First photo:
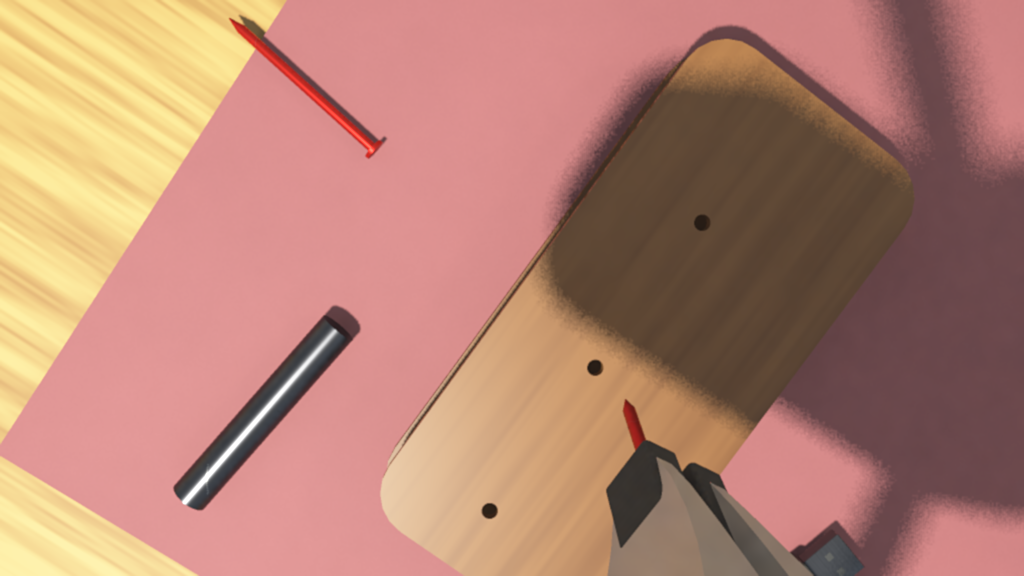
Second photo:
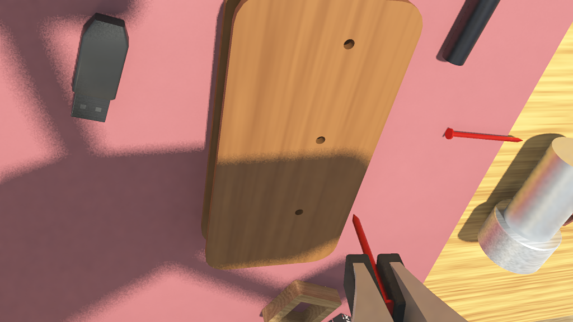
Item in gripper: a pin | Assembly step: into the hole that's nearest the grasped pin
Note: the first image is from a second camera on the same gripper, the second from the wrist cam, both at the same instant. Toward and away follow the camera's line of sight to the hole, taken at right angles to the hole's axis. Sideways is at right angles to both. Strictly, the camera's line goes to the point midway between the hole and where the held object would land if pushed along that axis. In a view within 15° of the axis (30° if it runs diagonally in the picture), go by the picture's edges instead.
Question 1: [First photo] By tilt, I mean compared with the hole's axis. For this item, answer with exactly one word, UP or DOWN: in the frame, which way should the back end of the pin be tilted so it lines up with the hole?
UP
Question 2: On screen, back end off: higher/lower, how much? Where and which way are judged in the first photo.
Lower, 21.0°
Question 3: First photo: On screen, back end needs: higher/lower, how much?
Higher, 21.0°
